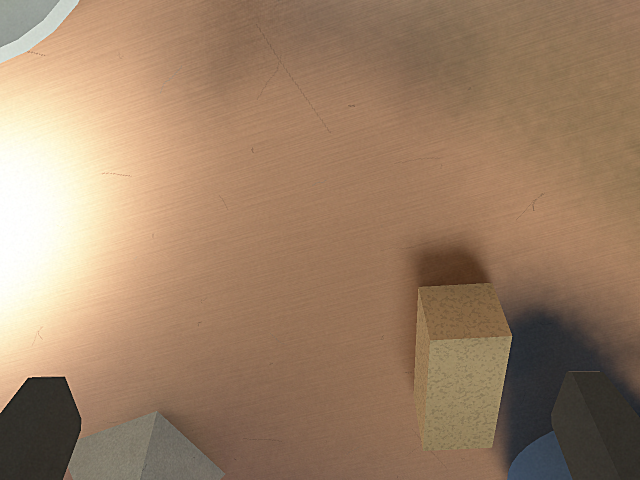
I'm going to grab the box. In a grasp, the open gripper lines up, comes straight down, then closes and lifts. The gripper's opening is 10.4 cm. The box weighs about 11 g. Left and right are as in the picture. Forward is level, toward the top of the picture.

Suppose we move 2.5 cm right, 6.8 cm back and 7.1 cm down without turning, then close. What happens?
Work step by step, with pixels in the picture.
Open fingertips: (243, 361) and (518, 358)
Their height above the table: 0.8 cm
Way in: clear.
The fingers overlap it by 1.8 cm from their tips.
Width at the pads: 2.5 cm
Once gripped, the pads press on it head-on.
Weight: about 11 g
Center of mass: (456, 369), 0.0 cm horizontally from the middle of where it's gripped
The pads can hold that.
Answer: It's held firmly, and lifts cleanly.
